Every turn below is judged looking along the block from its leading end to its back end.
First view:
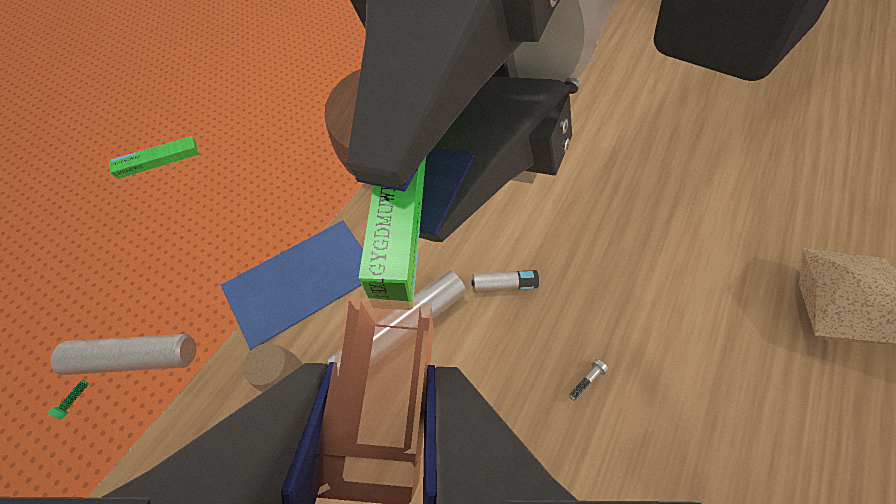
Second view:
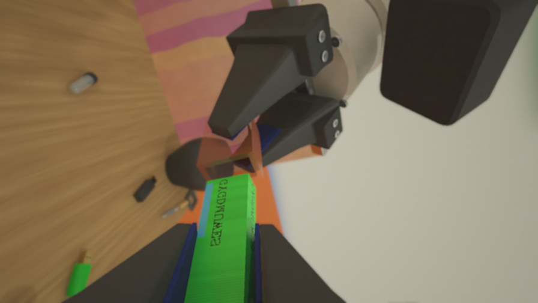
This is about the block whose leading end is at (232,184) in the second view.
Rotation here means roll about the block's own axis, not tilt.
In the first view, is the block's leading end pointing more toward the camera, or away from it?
Toward
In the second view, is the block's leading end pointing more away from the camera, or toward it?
Away
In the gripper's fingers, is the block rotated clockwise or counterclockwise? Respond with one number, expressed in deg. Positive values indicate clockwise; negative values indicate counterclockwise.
+19
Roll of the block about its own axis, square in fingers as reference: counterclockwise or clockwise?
Clockwise
